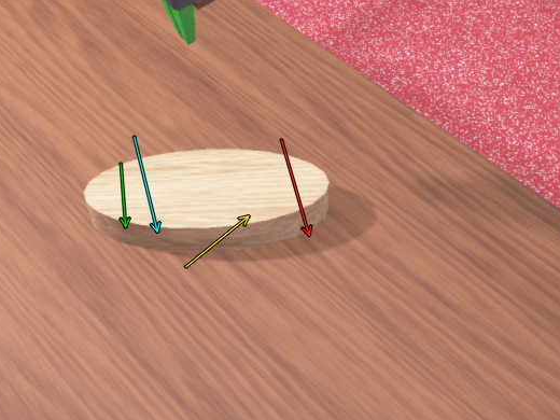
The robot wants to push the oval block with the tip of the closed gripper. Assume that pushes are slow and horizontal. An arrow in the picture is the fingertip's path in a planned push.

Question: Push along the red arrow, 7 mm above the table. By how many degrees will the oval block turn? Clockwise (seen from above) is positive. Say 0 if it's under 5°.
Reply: 30
